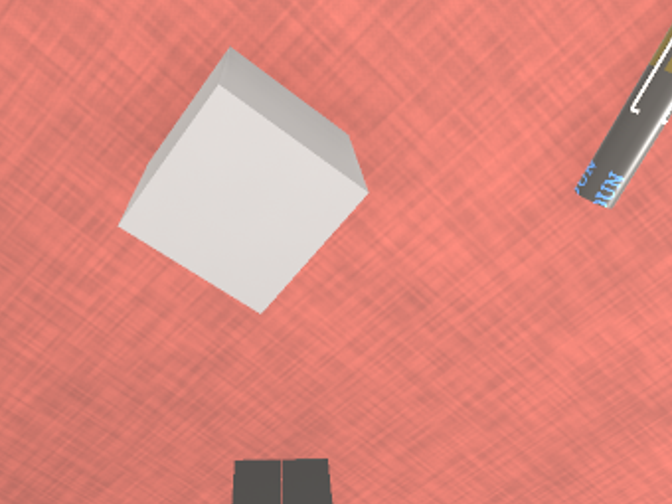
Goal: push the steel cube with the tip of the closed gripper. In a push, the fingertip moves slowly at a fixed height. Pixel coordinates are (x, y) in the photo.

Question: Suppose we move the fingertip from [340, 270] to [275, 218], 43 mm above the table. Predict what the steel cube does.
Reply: It slides along with almost no turn.

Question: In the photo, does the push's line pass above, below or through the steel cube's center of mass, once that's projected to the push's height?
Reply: Through it

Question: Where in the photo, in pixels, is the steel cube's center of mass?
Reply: [244, 175]

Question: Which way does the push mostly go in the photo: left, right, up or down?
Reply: left
